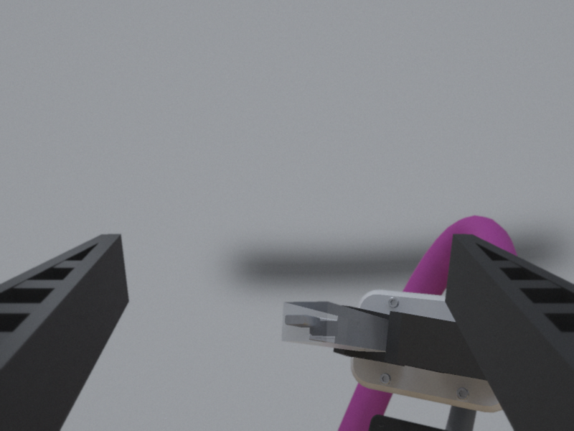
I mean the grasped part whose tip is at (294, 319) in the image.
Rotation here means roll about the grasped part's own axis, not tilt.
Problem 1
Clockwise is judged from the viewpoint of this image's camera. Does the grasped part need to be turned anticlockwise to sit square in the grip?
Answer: no
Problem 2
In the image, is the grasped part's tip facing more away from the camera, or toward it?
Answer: toward
